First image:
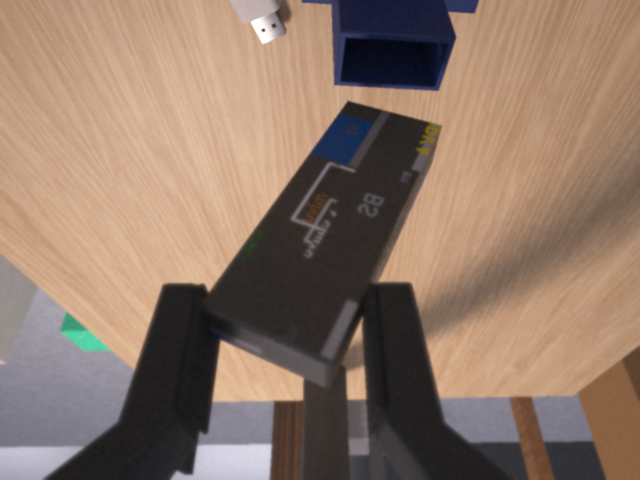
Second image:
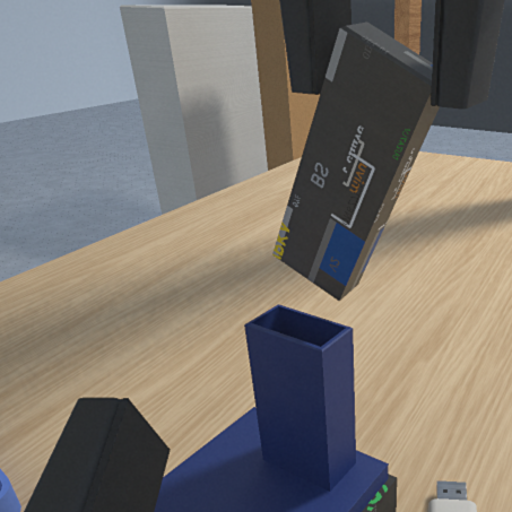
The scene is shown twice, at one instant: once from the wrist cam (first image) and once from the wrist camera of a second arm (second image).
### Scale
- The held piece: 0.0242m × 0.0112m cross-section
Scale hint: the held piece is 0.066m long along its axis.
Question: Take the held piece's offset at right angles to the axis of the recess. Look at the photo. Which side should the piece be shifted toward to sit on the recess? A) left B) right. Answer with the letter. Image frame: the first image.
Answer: B
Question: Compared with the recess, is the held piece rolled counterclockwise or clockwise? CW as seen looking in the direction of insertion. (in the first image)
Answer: Counterclockwise
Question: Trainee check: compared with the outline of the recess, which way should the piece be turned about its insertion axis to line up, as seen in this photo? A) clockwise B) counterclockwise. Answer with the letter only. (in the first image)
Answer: A
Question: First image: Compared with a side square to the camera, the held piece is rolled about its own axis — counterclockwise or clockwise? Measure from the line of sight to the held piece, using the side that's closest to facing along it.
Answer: Counterclockwise
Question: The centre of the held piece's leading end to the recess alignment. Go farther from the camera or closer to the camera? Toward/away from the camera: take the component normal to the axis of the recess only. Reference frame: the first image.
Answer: Closer
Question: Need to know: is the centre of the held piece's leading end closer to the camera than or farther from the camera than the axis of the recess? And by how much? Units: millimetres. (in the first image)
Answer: Farther, 10 mm
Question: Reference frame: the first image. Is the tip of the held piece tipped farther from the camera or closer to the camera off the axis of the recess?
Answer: Farther
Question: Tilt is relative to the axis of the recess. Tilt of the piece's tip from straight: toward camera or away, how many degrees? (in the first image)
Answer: Away, 10°
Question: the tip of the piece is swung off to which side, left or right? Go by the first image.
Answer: right
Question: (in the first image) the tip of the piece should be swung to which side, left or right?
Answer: left
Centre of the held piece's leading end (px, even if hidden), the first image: (391, 129)
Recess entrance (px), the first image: (392, 63)
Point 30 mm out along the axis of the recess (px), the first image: (406, 144)
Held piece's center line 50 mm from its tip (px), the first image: (306, 276)
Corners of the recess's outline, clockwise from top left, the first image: (345, 37), (449, 43), (435, 87), (340, 81)
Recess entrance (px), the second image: (298, 325)
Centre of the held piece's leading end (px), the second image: (315, 271)
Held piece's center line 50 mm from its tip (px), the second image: (373, 119)
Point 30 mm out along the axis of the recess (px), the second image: (290, 228)
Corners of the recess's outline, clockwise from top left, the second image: (251, 323), (278, 306), (346, 327), (320, 346)
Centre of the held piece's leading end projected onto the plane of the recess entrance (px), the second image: (317, 311)
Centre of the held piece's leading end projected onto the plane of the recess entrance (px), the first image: (386, 97)
